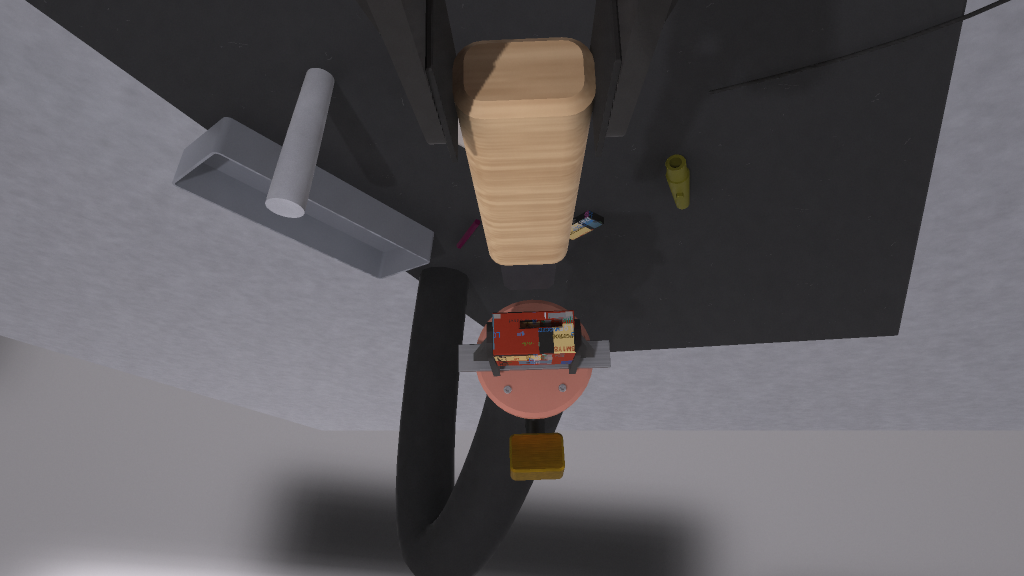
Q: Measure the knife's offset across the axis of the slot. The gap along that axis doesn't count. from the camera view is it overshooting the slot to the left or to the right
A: to the left

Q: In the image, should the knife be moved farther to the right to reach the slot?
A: Yes

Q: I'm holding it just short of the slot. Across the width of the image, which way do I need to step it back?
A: To the right.
